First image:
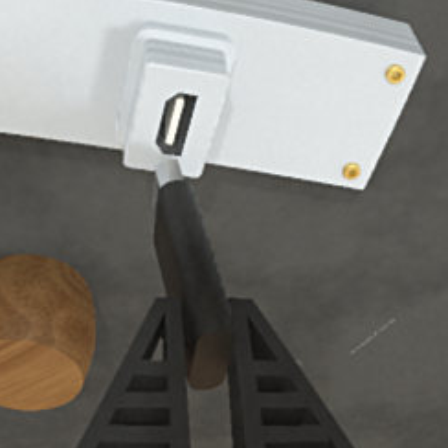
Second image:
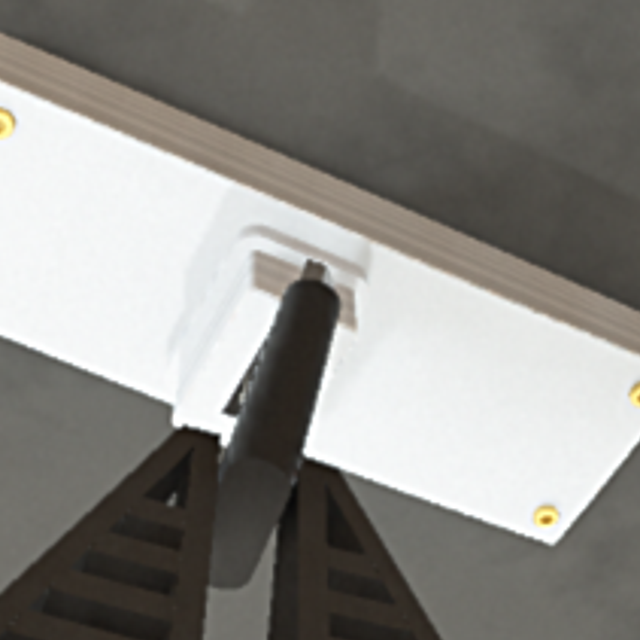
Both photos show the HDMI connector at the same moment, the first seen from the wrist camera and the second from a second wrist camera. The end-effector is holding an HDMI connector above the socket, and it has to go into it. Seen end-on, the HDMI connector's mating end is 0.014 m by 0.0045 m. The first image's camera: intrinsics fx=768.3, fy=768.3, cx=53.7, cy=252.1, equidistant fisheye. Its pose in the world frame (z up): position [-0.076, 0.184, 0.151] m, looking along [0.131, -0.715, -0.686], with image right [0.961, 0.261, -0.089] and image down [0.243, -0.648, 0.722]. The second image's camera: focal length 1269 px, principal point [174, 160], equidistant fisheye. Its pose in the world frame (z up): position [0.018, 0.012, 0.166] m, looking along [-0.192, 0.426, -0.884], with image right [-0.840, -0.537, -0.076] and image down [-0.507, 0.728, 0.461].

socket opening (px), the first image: [174, 124]
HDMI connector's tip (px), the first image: [163, 183]
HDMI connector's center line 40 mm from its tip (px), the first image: [205, 338]
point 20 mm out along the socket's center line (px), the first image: [178, 191]
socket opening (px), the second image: [263, 381]
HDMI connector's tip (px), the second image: [306, 307]
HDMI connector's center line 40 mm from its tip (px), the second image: [247, 497]
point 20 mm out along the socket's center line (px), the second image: [260, 479]
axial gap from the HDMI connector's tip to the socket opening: 1.6 mm
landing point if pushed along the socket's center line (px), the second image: [306, 300]
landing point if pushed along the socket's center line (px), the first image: [163, 178]
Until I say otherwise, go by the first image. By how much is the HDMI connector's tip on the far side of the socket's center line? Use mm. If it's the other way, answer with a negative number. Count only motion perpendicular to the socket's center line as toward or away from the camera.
14.1
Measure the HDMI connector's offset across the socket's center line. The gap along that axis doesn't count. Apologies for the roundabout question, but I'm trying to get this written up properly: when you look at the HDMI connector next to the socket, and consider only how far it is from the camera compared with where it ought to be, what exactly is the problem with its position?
It's too far from the camera
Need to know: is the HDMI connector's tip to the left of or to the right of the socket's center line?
left
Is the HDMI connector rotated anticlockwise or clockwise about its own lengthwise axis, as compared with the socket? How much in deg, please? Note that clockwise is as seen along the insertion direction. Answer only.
anticlockwise, 8°
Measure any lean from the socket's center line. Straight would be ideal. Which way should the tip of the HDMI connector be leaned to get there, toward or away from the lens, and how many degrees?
Away from the lens, 2°
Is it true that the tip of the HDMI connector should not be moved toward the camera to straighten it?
Yes
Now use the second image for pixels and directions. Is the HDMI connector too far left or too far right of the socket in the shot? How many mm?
Right, 5.6 mm
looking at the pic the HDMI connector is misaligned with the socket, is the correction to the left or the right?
to the left
